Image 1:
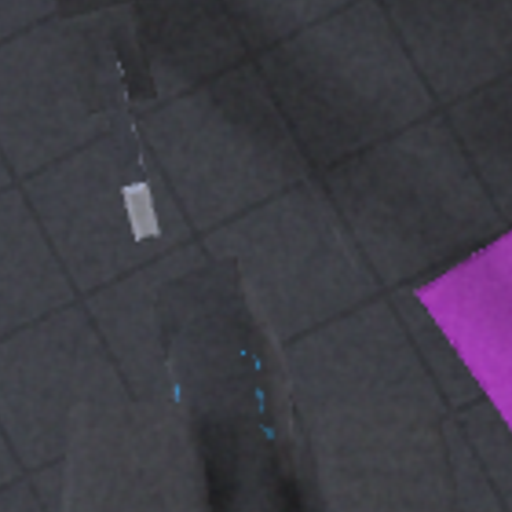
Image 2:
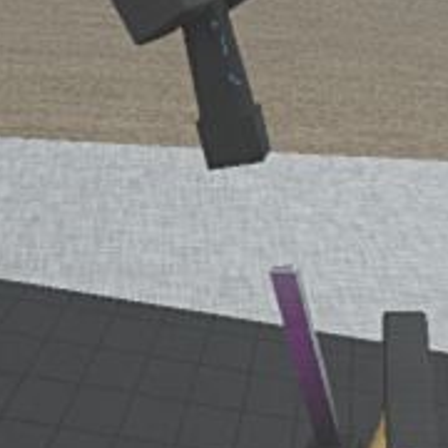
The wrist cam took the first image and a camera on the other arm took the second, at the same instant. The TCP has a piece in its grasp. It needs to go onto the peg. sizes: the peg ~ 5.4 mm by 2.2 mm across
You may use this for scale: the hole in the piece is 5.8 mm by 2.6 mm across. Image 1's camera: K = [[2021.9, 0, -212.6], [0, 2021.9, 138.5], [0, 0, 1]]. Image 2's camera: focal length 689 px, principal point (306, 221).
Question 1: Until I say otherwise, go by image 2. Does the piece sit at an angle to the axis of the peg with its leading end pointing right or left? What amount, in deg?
1° left
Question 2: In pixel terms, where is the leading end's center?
(240, 160)
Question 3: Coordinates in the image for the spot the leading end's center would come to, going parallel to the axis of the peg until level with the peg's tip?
(272, 278)
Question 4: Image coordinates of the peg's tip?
(283, 267)
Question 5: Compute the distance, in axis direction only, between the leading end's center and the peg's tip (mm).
24
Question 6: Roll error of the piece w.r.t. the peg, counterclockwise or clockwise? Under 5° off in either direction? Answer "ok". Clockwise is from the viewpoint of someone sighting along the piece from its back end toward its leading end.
counterclockwise
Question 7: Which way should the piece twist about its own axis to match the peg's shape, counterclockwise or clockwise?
clockwise
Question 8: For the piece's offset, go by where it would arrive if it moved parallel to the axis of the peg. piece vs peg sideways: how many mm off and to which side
2 mm, left
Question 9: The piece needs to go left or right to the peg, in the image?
Right
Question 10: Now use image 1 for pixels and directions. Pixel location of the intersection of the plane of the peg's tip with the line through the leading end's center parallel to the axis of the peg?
(188, 208)
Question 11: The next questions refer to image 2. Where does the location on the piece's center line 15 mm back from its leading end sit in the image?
(218, 75)
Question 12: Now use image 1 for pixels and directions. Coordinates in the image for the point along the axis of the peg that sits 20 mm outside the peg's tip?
(161, 308)
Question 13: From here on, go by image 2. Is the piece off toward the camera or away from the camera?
toward the camera
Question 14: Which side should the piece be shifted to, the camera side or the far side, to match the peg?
The far side, 3 mm.
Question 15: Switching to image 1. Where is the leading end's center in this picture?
(220, 323)
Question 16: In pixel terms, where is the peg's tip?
(141, 214)
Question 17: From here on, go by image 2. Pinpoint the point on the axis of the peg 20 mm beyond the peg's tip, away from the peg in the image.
(257, 171)
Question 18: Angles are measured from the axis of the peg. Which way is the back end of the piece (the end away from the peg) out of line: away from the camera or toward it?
Away from the camera
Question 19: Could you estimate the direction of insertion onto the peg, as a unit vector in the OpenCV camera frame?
[0.22, 0.89, 0.41]
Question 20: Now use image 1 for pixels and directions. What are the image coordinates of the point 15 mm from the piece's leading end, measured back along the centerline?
(233, 416)
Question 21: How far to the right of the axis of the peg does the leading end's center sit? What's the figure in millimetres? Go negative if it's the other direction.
4
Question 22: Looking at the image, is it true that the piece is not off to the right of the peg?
No
